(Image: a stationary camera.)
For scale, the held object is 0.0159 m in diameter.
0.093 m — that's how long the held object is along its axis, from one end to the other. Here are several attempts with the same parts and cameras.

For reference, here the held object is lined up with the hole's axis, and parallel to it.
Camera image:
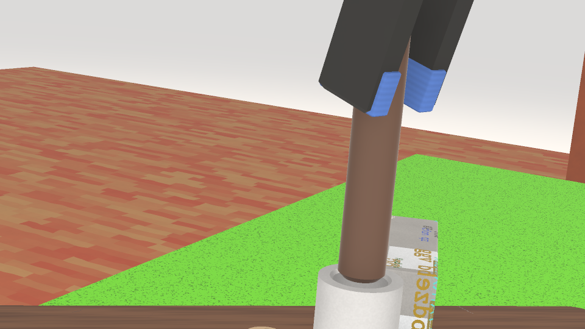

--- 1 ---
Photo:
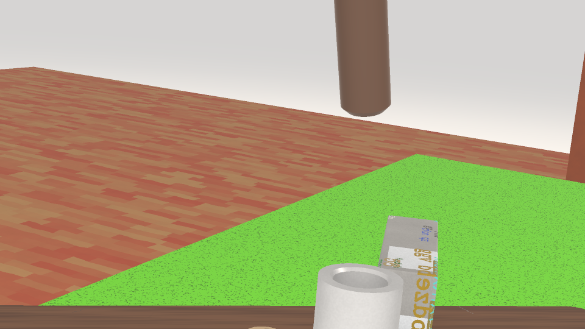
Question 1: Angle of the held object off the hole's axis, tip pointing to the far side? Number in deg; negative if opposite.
14

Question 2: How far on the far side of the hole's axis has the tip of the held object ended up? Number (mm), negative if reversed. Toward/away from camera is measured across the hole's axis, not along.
-4.6

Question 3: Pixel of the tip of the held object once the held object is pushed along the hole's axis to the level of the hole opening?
x=349, y=280

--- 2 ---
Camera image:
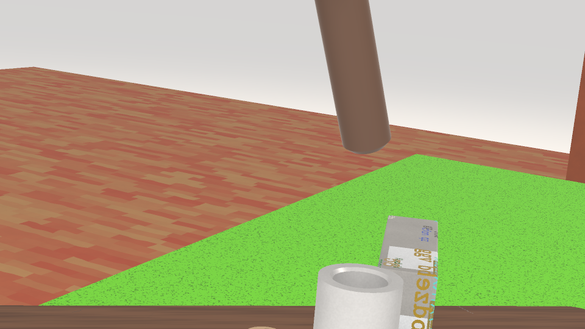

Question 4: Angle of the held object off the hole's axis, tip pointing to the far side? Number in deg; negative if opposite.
16

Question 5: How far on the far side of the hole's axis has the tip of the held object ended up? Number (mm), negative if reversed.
0.1

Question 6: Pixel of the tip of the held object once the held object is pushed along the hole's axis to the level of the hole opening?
x=354, y=276

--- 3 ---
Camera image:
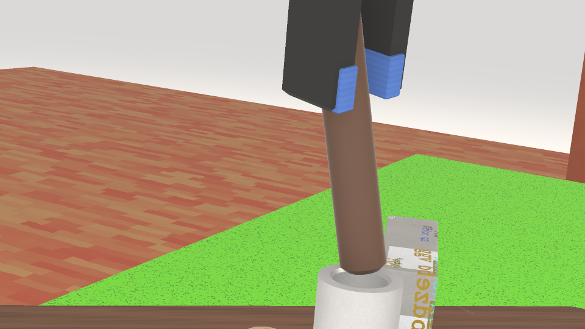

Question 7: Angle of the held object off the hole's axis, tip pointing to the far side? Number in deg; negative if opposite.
2

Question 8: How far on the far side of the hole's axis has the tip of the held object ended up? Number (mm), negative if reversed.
5.5

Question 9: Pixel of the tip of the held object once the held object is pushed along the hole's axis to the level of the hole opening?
x=363, y=272

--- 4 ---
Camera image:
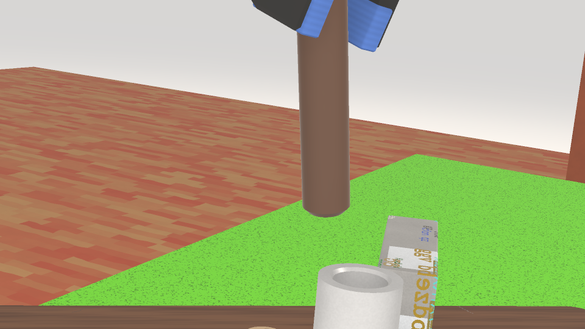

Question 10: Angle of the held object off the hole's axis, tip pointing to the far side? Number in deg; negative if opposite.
8

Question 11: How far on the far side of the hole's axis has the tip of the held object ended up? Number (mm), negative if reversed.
2.7

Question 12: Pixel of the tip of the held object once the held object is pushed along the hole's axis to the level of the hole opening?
x=320, y=270

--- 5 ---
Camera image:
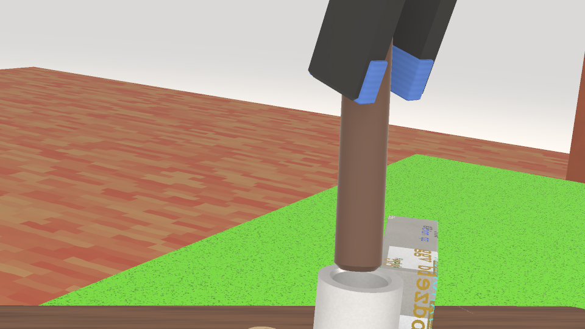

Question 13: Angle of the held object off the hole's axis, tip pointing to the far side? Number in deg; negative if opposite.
-10

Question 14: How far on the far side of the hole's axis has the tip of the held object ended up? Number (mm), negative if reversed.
-1.9

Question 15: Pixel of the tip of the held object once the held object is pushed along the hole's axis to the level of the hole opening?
x=356, y=278

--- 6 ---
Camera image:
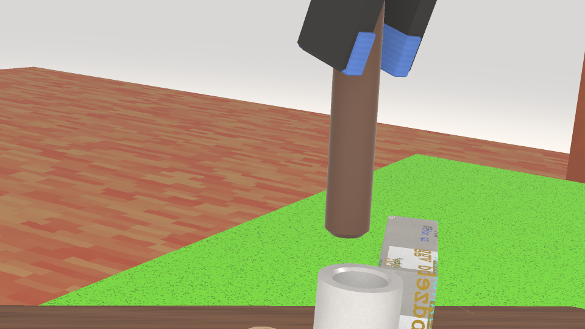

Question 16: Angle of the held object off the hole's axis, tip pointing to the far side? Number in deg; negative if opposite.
3

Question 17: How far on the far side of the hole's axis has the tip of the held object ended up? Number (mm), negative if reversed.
17.5

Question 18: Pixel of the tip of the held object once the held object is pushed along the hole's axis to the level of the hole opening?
x=344, y=259

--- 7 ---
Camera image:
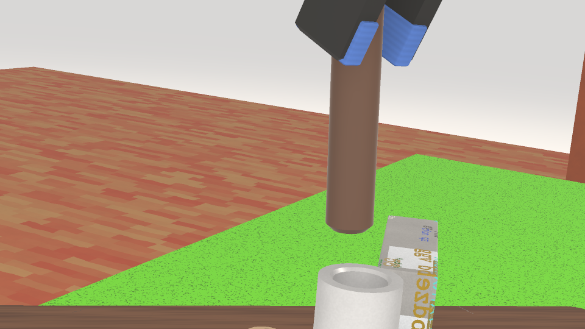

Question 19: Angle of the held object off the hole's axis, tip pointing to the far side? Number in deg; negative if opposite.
3

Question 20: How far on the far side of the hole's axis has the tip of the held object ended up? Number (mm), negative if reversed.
1.3

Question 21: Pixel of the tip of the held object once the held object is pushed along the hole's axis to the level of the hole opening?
x=344, y=274
